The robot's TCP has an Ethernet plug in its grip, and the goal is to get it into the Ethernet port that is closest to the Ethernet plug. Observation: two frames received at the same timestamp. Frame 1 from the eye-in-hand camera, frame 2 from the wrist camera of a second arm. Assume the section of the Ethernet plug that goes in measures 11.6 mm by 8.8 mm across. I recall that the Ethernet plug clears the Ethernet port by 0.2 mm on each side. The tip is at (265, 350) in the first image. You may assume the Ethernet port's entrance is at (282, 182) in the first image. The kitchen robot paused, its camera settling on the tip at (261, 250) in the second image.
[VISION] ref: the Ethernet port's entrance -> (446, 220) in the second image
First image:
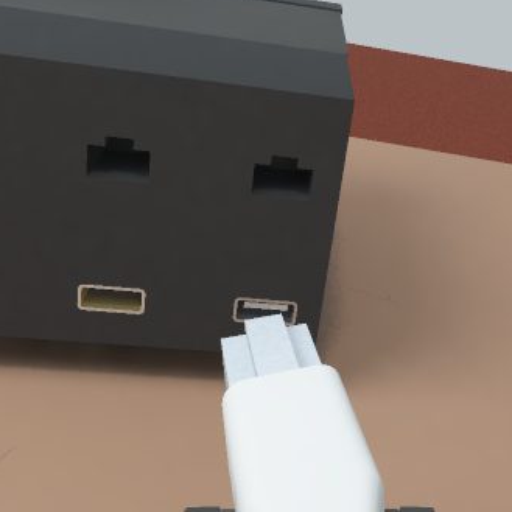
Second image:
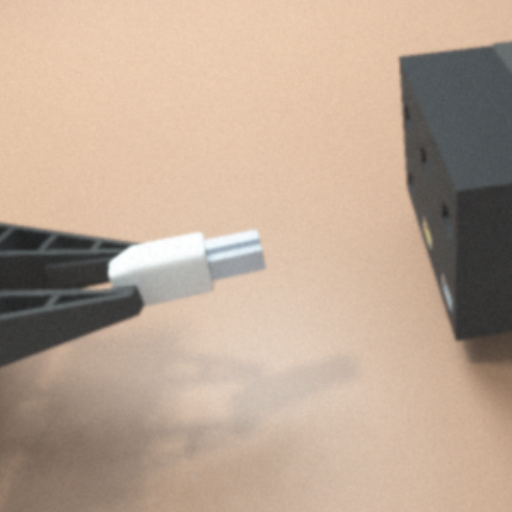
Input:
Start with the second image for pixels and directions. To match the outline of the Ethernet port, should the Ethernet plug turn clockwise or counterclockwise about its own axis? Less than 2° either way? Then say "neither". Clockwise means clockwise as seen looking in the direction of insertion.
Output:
Clockwise
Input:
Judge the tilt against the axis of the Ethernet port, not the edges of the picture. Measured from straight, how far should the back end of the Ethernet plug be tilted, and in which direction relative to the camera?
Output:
11°, away from the camera
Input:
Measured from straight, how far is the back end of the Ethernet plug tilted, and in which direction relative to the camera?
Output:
11°, toward the camera
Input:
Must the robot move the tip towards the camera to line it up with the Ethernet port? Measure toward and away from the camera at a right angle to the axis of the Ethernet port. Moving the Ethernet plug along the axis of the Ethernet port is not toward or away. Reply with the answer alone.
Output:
Yes
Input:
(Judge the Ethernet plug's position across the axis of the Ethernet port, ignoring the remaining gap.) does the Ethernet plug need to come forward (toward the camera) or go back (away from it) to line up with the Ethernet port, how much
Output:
forward, 0.7 mm
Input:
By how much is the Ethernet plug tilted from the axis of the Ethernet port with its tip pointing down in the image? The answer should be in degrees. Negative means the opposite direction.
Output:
-4
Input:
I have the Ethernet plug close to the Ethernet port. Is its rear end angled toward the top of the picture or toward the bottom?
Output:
Bottom
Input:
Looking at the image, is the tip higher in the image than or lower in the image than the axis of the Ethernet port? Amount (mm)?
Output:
0.2 mm lower
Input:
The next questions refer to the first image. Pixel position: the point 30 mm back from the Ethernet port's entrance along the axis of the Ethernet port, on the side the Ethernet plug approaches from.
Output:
(276, 253)
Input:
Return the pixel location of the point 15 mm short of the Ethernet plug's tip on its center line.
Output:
(283, 419)
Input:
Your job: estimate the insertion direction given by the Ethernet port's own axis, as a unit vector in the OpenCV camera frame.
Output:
[-0.12, -0.35, 0.93]
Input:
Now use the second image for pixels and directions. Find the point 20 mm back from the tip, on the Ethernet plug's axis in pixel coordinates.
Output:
(190, 265)
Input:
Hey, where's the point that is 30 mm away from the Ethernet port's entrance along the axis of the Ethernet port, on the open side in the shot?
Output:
(348, 235)
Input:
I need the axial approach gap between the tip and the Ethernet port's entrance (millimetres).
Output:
56.1
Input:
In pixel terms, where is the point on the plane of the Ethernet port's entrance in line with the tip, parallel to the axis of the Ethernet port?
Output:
(446, 221)
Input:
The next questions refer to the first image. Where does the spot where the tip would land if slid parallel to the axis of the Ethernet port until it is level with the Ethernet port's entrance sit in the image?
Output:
(279, 184)
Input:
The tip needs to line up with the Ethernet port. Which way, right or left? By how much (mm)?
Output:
0.4 mm right
